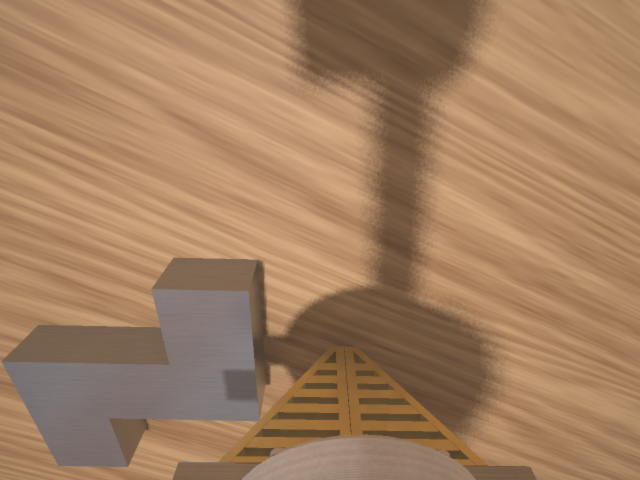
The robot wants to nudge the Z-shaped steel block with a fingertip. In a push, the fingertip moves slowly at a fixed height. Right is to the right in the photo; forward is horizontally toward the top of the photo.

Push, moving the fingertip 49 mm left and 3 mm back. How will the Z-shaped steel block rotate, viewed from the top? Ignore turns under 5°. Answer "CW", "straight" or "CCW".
straight

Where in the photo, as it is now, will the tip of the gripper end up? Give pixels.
(208, 359)

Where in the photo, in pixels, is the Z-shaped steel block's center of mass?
(148, 372)

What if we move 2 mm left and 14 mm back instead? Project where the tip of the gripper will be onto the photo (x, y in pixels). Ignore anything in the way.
(336, 380)

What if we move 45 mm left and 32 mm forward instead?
(205, 277)
